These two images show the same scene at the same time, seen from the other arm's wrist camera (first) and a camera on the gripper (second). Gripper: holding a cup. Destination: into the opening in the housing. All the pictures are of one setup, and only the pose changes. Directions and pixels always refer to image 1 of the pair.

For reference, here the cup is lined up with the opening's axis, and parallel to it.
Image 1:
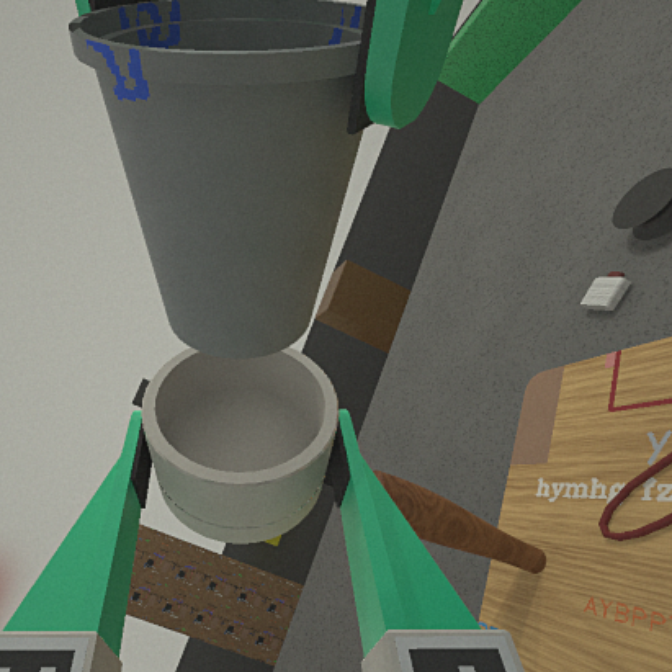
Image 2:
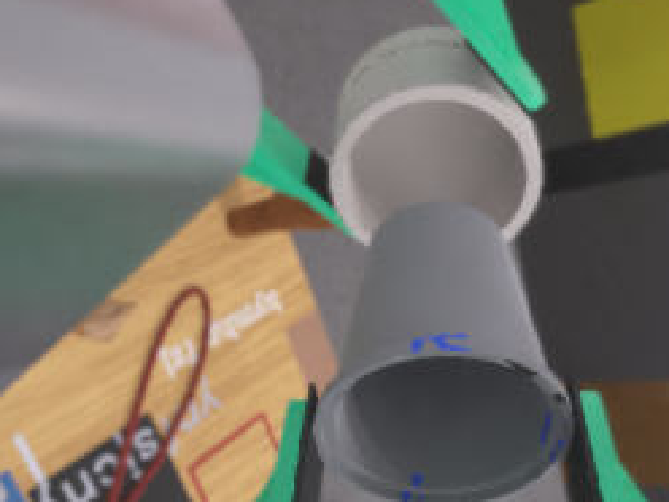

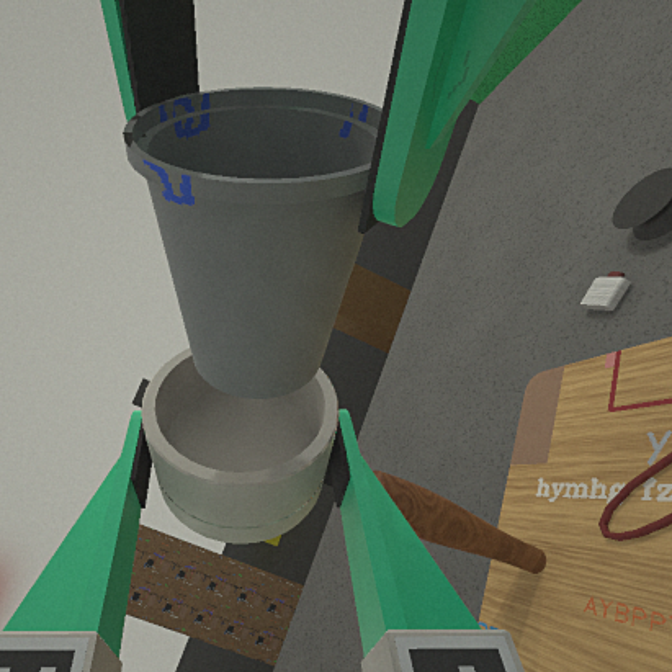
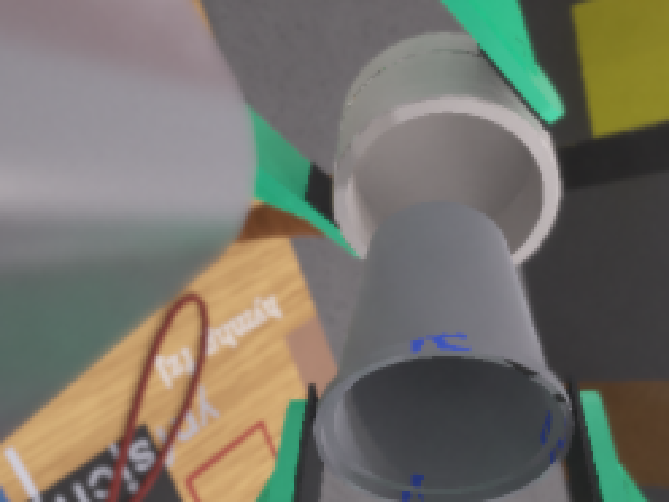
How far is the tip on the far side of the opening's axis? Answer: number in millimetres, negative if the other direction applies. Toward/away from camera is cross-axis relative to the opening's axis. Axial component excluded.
1.2
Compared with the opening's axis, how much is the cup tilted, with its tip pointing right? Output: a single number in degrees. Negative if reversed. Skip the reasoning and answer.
0
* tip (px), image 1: (256, 351)
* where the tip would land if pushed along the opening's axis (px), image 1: (255, 395)

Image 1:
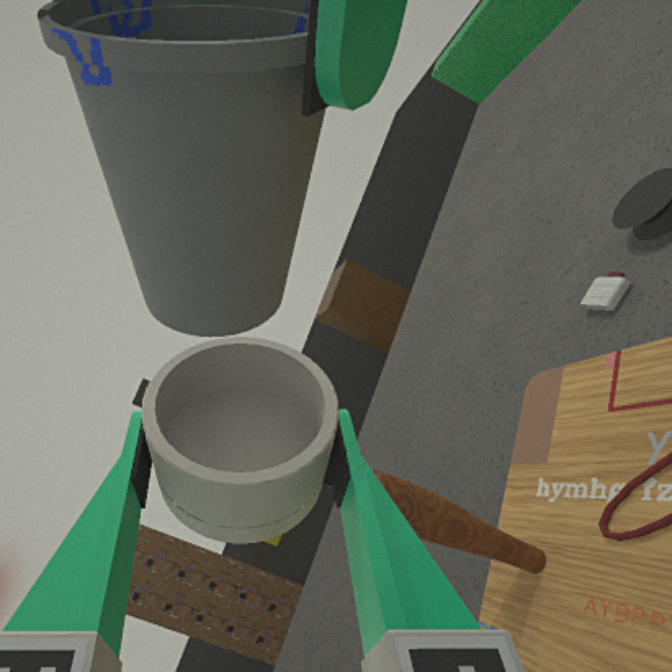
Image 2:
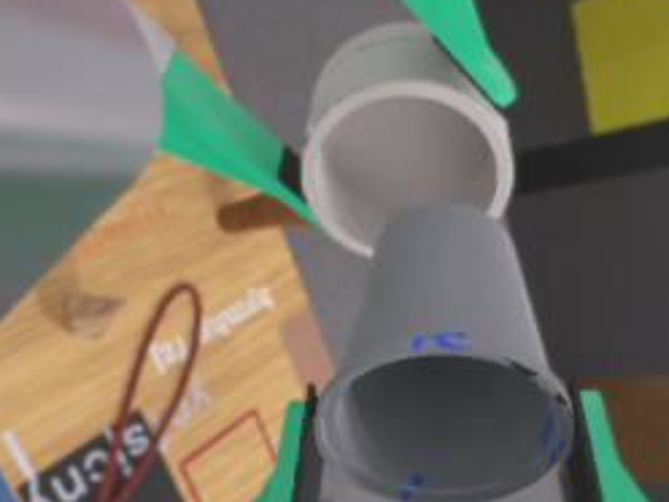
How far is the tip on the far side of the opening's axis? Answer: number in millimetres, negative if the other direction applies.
4.8
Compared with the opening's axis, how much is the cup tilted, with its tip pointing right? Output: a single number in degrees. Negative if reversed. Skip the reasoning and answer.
-1
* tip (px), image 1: (214, 290)
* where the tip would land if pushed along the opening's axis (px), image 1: (219, 382)

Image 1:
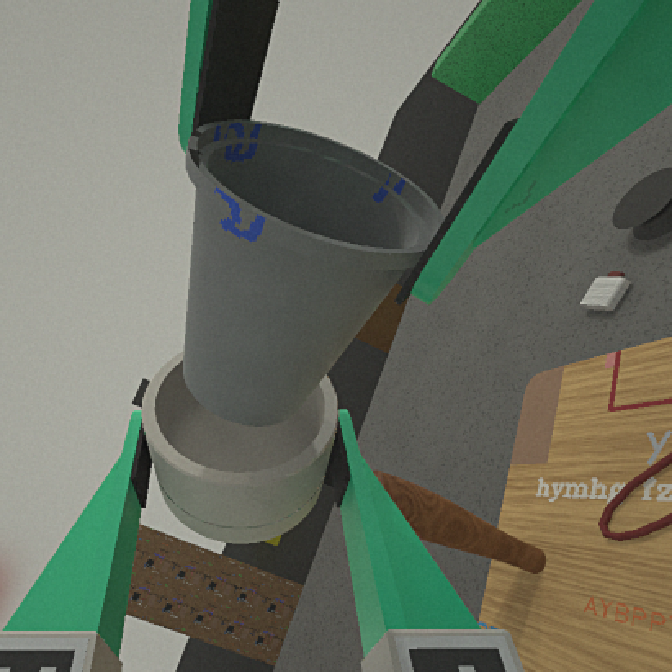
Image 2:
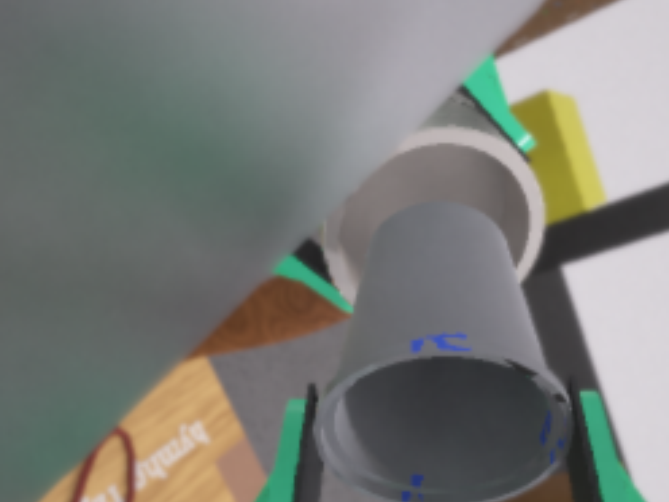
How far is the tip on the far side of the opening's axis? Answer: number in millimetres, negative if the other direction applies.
-1.2
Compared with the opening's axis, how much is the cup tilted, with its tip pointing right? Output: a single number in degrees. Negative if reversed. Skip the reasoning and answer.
-15
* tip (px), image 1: (245, 375)
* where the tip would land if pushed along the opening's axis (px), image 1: (245, 404)
